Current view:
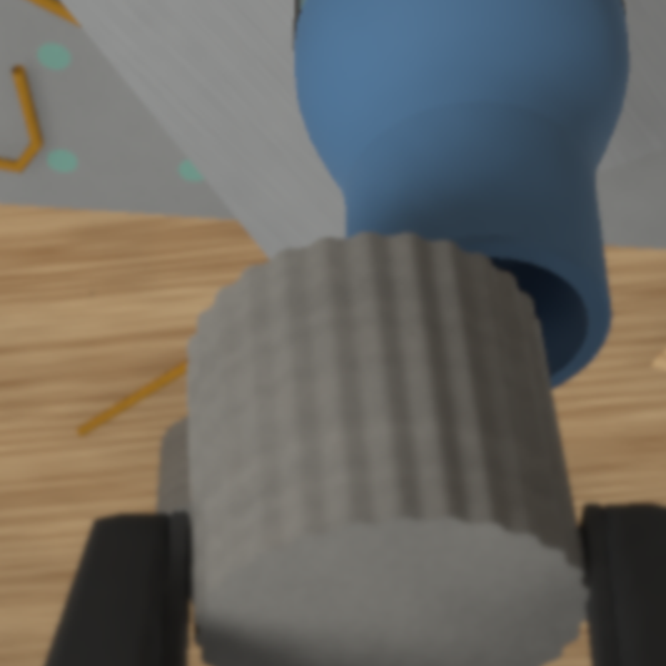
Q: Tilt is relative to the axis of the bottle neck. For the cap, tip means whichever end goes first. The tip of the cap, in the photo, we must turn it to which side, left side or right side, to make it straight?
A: right
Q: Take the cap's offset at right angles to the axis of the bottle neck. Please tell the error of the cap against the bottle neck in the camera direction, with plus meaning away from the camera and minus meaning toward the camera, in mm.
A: -11.7 mm
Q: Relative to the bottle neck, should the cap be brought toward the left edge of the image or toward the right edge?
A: It should be brought toward the right edge.
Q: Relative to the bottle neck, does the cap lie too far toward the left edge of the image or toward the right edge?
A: It lies too far toward the left edge.
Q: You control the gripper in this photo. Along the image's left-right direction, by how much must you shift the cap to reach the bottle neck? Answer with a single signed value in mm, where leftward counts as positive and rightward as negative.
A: -11.1 mm
